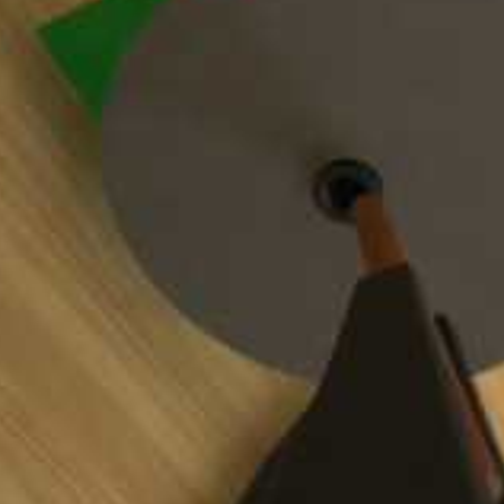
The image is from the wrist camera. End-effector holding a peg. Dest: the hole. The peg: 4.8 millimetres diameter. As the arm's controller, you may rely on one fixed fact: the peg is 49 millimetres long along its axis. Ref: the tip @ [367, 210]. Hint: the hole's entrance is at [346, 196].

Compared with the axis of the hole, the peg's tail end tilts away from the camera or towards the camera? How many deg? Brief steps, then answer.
Tip at [367, 210]
10 mm back along its center line: [380, 245]
If it were straight, that would be at [356, 257]
The difference has a component of 14.9 px towards the camera
At about 6.66 px/mm, that's 14.9 / 6.66 = 2.2 mm
Its tail end leans asin(2.2 / 10) = 13° that way, so its tip points away from the camera
Answer: 13° towards

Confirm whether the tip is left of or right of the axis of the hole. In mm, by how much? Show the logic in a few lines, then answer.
Tip at [367, 210], hole at [346, 196]
Gap along the axis ≈ 5.0 mm
Pushed straight in, it lands at [372, 189]
Its miss has a component of 23.1 px right
Scale that way ≈ 7.14 px/mm
Offset = 23.1 / 7.14 = 3.2 mm
Answer: 3.2 mm right

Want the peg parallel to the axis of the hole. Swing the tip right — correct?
yes

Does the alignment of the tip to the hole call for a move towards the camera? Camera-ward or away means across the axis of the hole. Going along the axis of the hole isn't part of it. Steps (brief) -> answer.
Tip at [367, 210], hole at [346, 196]
Gap along the axis ≈ 5.0 mm
Pushed straight in, it lands at [372, 189]
Its miss has a component of 13.3 px towards the camera
Scale that way ≈ 5.98 px/mm
Offset = 13.3 / 5.98 = 2.2 mm
Answer: no

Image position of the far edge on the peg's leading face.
[364, 226]

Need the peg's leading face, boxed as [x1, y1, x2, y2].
[349, 193, 385, 226]

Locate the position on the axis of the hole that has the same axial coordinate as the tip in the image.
[340, 217]
